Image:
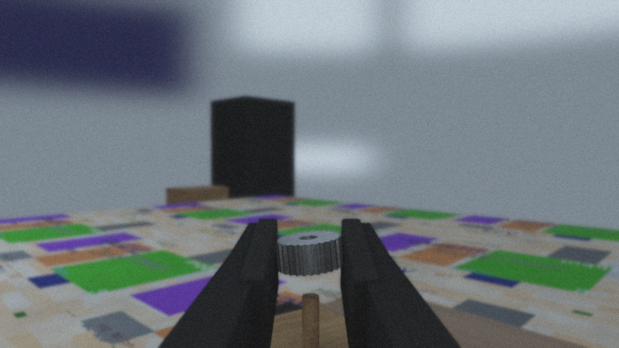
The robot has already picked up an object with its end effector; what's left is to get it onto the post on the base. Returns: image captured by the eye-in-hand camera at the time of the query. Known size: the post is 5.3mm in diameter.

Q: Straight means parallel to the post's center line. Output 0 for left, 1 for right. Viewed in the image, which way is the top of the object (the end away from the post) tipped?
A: 0
